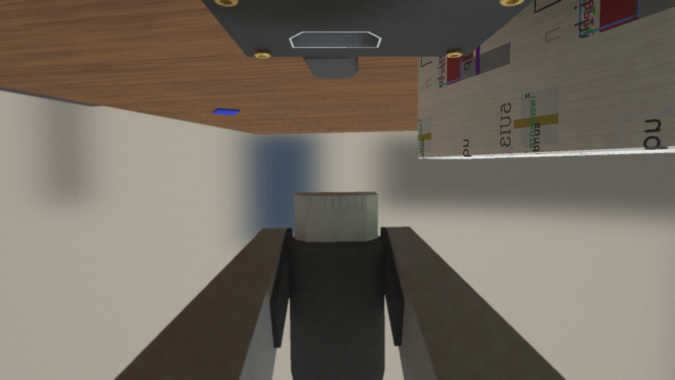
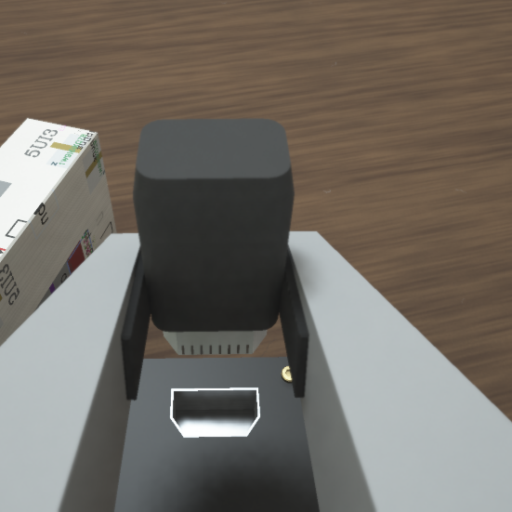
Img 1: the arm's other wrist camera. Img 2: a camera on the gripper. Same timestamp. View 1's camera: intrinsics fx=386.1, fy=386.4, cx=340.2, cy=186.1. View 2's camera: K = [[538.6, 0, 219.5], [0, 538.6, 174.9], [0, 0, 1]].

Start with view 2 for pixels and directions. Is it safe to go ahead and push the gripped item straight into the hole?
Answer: Yes. It's lined up and straight, so push it straight in.
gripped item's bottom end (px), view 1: [336, 193]
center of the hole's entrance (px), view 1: [335, 39]
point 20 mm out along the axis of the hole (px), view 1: [335, 118]
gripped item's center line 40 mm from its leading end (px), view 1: [337, 342]
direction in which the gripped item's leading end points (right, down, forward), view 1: [-0.01, -1.00, -0.06]
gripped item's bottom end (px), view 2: [215, 331]
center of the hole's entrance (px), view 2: [215, 411]
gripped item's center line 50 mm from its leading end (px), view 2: [213, 151]
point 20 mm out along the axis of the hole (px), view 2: [215, 375]
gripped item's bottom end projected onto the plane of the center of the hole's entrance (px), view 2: [215, 411]
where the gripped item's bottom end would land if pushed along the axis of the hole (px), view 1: [335, 39]
